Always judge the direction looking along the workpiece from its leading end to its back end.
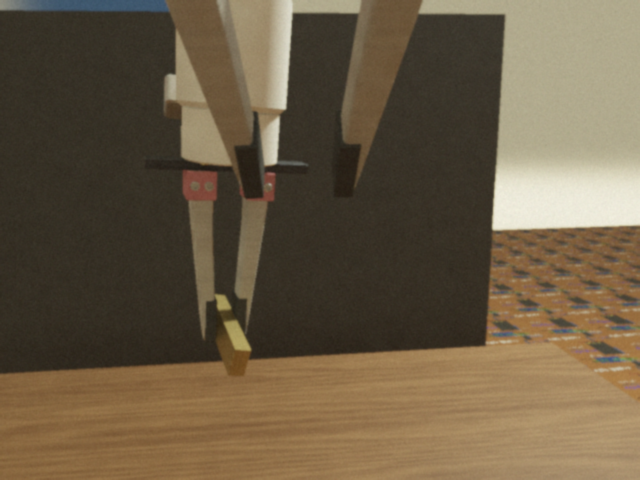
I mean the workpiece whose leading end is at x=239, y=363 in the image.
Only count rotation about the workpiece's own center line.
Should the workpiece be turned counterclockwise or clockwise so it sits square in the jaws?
Counterclockwise
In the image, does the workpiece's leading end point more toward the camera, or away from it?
Toward
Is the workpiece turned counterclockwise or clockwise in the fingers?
Clockwise
